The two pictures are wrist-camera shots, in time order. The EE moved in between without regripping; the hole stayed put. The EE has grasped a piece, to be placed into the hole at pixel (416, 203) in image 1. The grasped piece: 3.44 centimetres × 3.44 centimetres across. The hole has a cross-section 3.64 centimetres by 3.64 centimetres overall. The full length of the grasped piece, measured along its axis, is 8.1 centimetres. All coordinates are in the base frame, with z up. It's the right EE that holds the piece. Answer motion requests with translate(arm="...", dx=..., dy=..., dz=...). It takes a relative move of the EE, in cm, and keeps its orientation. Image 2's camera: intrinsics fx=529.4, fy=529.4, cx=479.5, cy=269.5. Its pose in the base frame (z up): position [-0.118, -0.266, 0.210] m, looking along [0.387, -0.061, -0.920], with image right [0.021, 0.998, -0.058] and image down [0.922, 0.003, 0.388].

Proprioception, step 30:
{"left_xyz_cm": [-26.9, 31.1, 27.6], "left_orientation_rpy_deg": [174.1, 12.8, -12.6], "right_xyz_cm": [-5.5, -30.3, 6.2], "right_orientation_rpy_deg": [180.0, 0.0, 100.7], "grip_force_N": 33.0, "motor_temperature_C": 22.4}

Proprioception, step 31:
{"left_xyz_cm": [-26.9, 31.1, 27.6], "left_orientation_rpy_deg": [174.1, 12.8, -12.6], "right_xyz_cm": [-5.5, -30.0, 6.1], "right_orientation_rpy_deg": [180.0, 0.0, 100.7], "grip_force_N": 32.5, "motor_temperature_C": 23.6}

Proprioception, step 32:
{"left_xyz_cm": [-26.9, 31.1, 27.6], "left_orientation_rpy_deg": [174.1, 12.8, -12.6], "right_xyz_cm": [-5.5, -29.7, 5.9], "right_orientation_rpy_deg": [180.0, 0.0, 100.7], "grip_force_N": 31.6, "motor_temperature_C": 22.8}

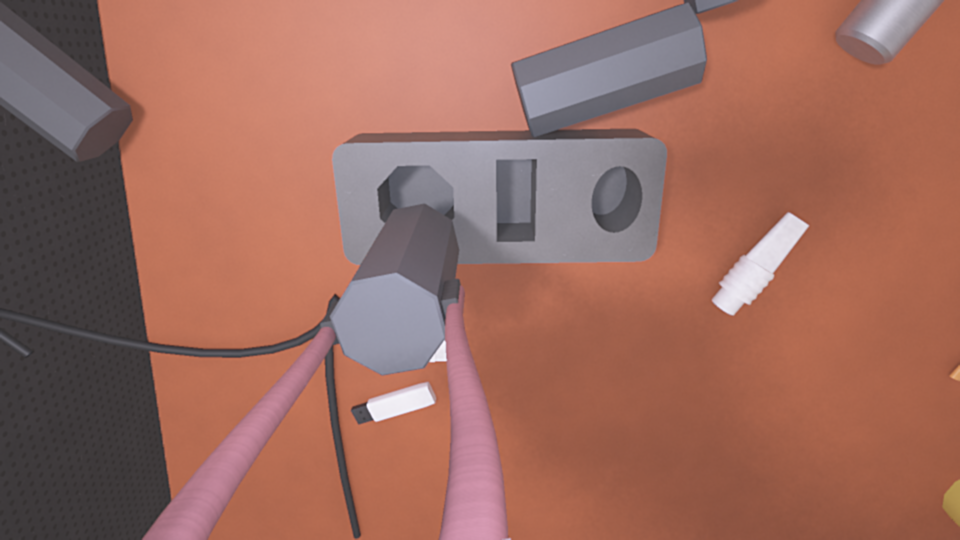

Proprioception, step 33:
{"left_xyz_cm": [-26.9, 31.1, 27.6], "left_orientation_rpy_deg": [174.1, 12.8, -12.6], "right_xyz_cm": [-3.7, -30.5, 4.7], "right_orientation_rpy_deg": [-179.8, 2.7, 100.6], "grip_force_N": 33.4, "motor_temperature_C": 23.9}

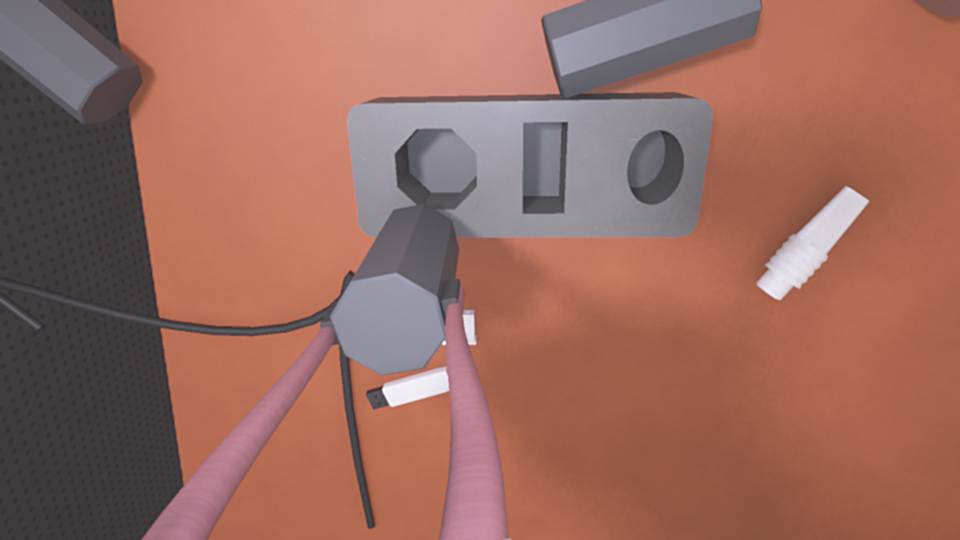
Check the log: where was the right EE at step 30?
[-5.5, -30.3, 6.2]
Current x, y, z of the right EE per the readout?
[-3.7, -30.5, 4.7]
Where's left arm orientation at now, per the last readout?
[174.1, 12.8, -12.6]
